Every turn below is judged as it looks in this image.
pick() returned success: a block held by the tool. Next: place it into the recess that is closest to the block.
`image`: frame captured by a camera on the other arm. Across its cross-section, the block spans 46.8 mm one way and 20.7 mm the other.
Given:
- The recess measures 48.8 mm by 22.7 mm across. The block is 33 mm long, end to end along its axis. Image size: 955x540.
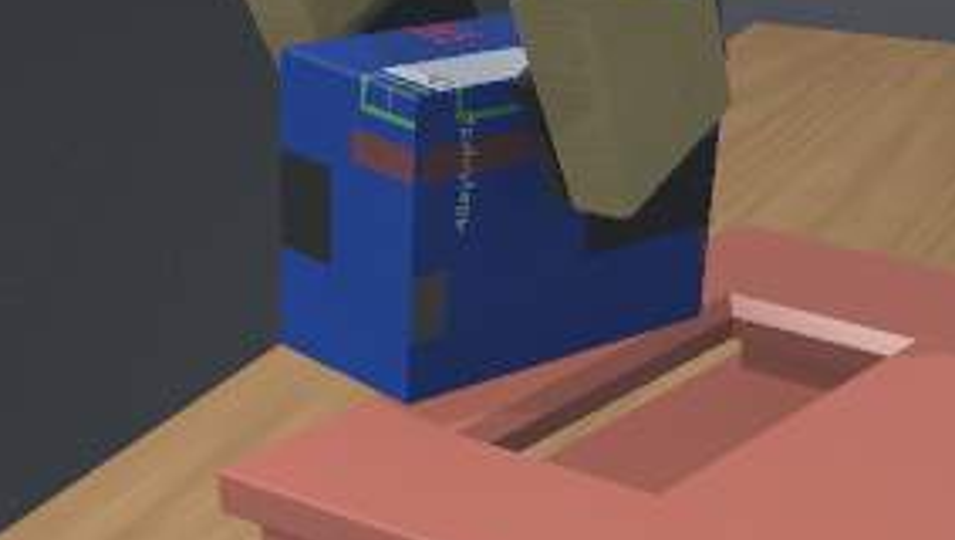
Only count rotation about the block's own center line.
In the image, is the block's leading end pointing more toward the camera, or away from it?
Away

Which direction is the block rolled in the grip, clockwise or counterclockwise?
Clockwise

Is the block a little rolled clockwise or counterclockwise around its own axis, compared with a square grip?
Clockwise
